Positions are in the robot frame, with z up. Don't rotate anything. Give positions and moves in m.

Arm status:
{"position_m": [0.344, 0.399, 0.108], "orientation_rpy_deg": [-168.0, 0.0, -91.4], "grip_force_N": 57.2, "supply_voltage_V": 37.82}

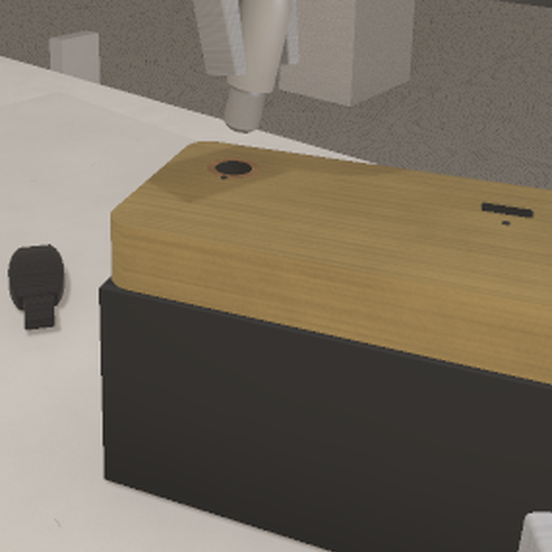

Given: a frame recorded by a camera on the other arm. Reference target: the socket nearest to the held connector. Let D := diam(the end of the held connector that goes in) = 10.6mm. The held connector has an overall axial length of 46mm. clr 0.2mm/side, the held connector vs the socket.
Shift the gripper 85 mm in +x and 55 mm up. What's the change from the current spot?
[0.085, 0.000, 0.055]
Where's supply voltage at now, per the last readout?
37.82 V
